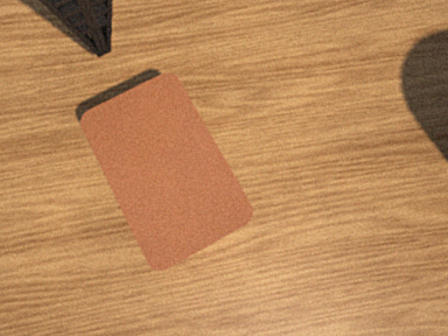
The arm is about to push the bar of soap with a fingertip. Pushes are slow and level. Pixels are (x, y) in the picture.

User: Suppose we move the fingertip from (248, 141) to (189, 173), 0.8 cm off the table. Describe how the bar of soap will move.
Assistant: It slides, and turns clockwise by about 5° (seen from above).

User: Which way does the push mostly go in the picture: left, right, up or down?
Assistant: left
